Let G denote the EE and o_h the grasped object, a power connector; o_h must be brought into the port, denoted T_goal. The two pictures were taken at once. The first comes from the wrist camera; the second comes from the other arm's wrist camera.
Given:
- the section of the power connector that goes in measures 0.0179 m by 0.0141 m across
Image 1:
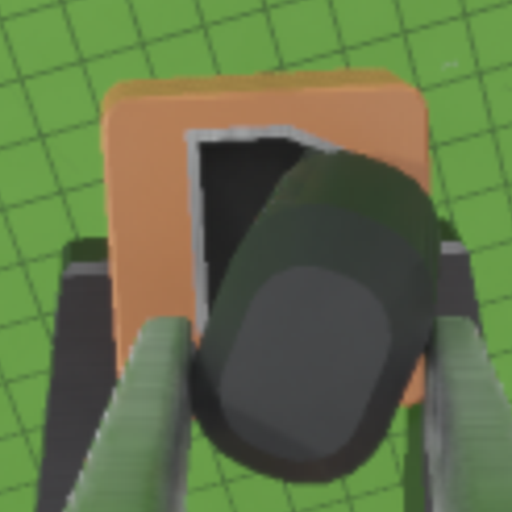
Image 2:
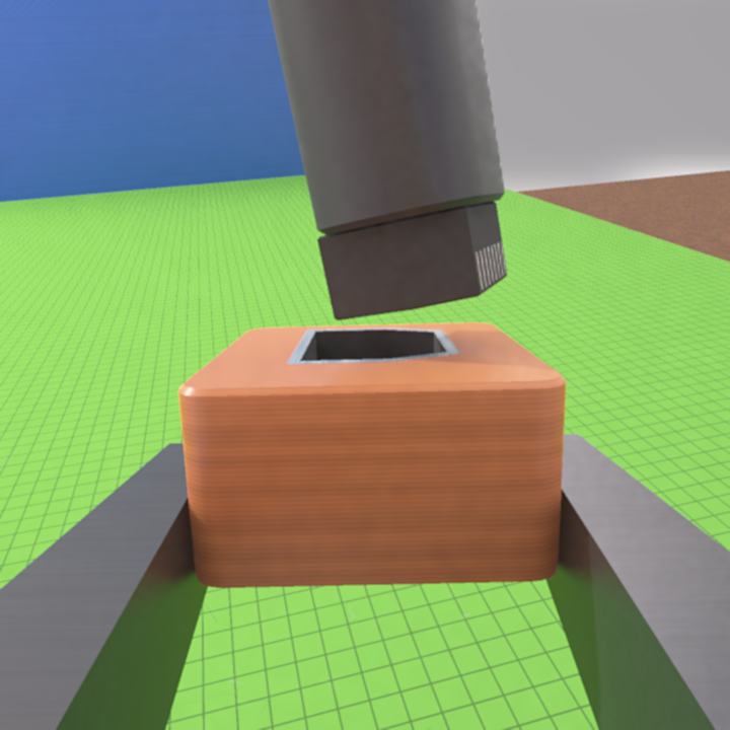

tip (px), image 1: (341, 254)
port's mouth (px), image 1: (275, 228)
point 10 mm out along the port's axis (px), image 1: (284, 246)
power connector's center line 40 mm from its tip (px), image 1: (310, 346)
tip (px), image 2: (430, 295)
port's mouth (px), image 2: (374, 342)
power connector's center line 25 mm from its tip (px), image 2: (384, 45)
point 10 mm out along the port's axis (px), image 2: (372, 251)
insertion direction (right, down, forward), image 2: [0.03, 0.98, 0.21]
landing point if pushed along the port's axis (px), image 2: (430, 344)
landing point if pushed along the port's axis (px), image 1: (335, 245)

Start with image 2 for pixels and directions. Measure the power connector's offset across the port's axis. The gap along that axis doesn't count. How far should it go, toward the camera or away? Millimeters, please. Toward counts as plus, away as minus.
-1.8 mm

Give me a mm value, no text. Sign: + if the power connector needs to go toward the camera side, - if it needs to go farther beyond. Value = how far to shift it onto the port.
-1.8

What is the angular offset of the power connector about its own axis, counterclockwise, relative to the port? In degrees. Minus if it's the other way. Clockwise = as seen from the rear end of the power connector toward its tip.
-24

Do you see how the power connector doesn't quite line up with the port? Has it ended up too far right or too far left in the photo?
It's ended up too far right.

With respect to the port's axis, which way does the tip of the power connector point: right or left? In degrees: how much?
right, 10°

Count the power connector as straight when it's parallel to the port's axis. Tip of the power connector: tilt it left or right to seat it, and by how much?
Left by 10°
